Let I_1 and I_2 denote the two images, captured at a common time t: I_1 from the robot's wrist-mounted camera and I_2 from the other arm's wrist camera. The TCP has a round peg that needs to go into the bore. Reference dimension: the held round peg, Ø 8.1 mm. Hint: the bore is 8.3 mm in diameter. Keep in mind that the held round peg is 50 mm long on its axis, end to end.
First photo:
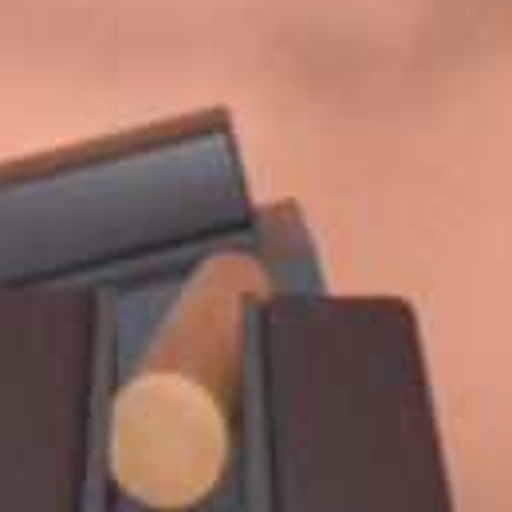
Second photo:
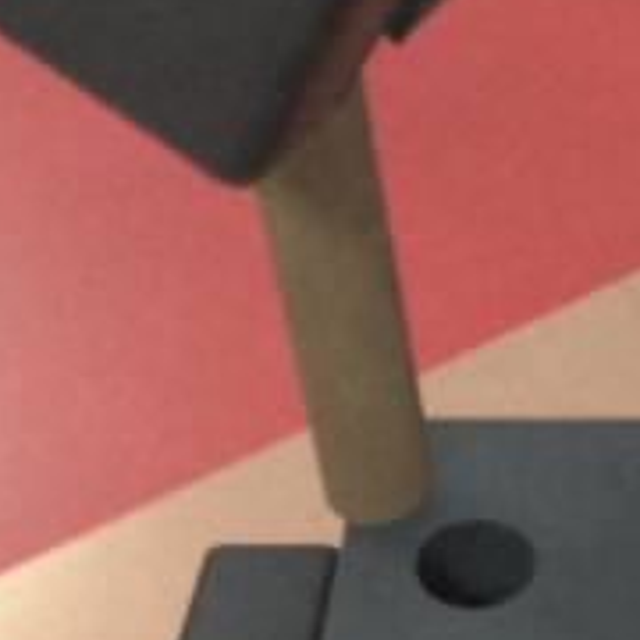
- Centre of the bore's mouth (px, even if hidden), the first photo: (185, 383)
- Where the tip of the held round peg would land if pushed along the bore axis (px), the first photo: (230, 291)
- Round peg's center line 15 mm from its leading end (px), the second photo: (346, 318)
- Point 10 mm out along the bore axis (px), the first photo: (185, 419)
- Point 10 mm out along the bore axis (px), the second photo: (473, 442)
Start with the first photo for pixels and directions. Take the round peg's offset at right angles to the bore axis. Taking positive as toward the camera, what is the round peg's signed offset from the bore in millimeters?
+8 mm
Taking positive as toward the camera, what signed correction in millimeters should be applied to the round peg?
-8 mm
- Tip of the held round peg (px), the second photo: (379, 481)
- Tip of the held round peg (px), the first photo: (231, 294)
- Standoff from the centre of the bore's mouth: 1 mm
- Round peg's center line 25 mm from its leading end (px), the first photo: (204, 352)
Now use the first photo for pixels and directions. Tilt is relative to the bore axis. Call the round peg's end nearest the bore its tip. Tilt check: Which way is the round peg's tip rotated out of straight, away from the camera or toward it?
The tip is rotated 4° away from the camera.
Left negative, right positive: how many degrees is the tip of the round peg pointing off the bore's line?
7°
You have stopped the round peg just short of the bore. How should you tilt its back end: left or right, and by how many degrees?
Right, 7°
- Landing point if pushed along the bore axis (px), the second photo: (380, 495)
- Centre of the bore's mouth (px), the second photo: (475, 562)
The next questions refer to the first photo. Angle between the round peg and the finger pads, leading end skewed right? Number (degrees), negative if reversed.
7
